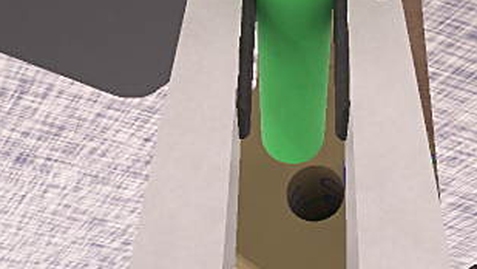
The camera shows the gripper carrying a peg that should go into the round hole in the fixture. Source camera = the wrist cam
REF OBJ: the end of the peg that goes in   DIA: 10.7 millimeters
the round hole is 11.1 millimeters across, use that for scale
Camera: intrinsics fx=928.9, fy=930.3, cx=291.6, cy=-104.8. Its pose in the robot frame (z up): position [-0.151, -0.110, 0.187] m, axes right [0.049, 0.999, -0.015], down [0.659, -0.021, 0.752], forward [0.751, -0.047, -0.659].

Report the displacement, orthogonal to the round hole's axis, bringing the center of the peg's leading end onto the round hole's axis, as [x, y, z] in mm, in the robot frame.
[-0.1, 1.0, 0.0]

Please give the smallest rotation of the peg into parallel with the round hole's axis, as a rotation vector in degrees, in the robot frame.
[0, 0, 8]

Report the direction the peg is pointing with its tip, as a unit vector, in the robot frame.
[1.00, -0.06, -0.01]

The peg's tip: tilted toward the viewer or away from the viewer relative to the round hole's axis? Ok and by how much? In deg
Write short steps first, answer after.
If it were straight, the peg would be seen about 28° from end-on
It's seen about 26° from end-on
Its rear end leans 28 - 26 = 2° toward the viewer, so its tip points away from the viewer
=> away, 2°
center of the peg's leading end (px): (292, 134)
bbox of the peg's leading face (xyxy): [261, 105, 323, 163]
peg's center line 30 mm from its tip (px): (294, 38)
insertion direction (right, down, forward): [0.14, 0.65, 0.74]
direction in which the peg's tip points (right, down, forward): [-0.01, 0.65, 0.76]

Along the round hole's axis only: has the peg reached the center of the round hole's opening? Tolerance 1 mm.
no
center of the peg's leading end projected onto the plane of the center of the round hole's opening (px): (309, 192)
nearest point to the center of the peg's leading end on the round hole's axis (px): (298, 133)
